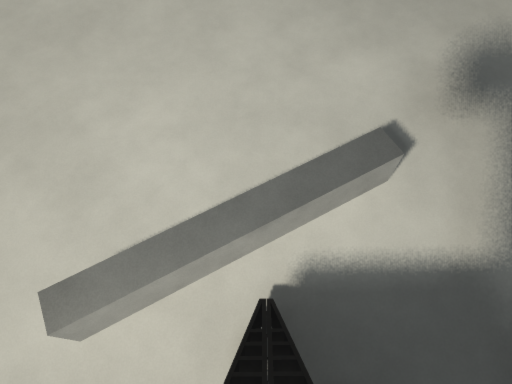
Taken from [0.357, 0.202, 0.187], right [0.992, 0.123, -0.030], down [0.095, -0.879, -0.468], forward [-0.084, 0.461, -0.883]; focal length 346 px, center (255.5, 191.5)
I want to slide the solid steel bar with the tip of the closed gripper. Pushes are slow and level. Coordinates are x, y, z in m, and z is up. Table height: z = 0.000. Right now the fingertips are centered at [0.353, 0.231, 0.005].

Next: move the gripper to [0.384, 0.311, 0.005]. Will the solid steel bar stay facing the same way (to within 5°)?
No
